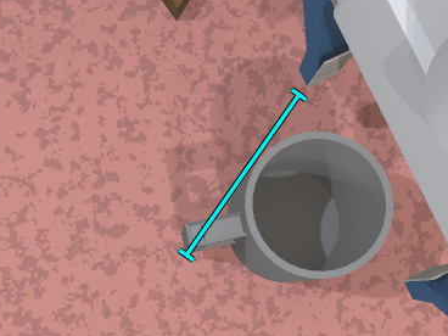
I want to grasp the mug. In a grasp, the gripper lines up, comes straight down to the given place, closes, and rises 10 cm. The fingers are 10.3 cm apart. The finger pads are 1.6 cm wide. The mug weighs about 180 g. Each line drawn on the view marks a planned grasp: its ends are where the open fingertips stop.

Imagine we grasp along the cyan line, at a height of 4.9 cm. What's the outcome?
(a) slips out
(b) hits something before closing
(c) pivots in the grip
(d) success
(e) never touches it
d
